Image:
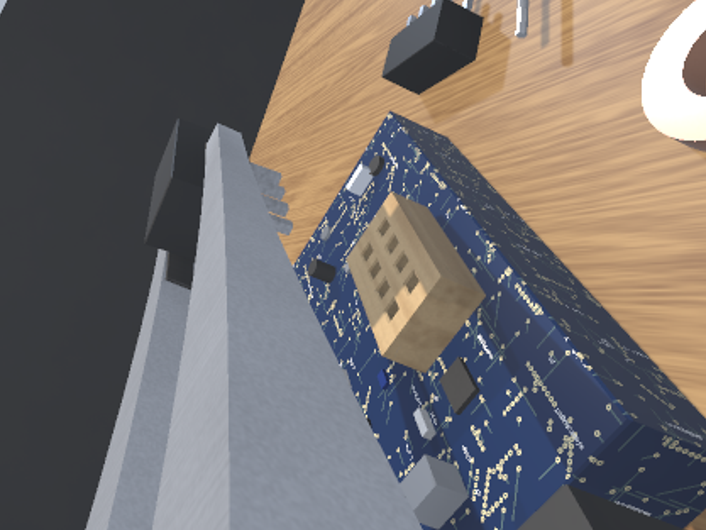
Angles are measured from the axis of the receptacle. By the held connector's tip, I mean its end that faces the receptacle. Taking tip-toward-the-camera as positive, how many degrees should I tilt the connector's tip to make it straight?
-2 degrees
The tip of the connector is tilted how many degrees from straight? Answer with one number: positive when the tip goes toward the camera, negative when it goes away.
+2°
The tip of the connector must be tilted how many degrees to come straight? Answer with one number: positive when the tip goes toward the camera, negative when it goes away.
-2°
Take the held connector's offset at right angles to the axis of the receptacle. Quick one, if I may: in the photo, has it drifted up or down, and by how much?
Up, 1 mm
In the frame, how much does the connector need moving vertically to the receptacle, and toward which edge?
1 mm, toward the bottom edge
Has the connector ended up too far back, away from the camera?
Yes
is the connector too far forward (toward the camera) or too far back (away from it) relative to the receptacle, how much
too far back, 3 mm
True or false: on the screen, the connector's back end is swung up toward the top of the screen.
False
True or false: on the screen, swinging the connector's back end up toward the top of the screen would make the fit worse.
False
